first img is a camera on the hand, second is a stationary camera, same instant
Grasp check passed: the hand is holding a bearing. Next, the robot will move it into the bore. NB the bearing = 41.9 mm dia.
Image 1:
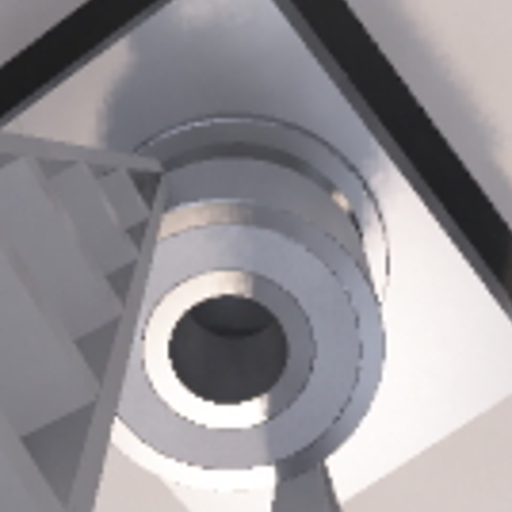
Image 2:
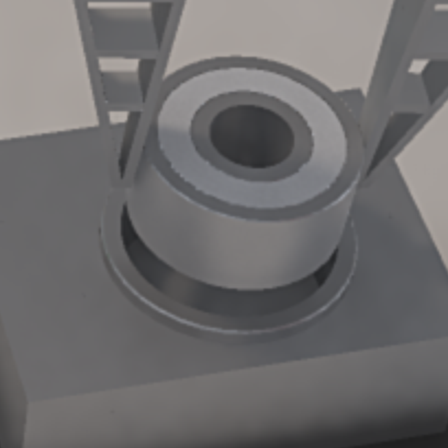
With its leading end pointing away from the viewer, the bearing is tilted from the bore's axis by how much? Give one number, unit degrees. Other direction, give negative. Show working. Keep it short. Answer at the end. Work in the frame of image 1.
Leading end at (234, 290)
20 mm back along its center line: (228, 350)
If it were straight, that would be at (228, 355)
The difference has a component of 4.7 px toward the viewer
At about 6.86 px/mm, that's 4.7 / 6.86 = 0.7 mm
Its rear end leans asin(0.7 / 20) = 2° that way, so its leading end points away from the viewer
Answer: 2

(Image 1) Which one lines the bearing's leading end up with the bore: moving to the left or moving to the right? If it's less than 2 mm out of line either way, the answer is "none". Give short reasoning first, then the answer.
Leading end at (234, 290), bore at (235, 267)
Gap along the axis ≈ 8.5 mm
Pushed straight in, it lands at (236, 267)
Its miss has a component of 0.6 px to the right
Scale that way ≈ 6.21 px/mm
Offset = 0.6 / 6.21 = 0.1 mm
Answer: none

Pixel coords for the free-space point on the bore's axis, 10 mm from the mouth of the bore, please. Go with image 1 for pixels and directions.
(233, 294)

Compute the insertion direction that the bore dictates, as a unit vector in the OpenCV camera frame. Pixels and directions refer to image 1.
[-0.01, -0.24, 0.97]

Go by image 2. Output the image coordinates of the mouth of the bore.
(228, 232)

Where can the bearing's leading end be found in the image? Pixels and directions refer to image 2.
(234, 204)

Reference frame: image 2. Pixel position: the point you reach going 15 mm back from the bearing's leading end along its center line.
(247, 153)

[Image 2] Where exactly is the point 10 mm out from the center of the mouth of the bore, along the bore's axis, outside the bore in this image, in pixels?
(235, 199)

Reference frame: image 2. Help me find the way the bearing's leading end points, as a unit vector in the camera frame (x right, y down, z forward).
[-0.02, 0.66, 0.75]

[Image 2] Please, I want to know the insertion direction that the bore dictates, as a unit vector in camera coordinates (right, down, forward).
[0.01, 0.67, 0.74]

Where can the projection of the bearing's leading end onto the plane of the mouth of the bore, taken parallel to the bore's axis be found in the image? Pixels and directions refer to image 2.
(228, 232)

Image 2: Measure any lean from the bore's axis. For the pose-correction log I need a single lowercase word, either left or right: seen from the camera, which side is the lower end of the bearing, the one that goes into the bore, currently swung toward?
left
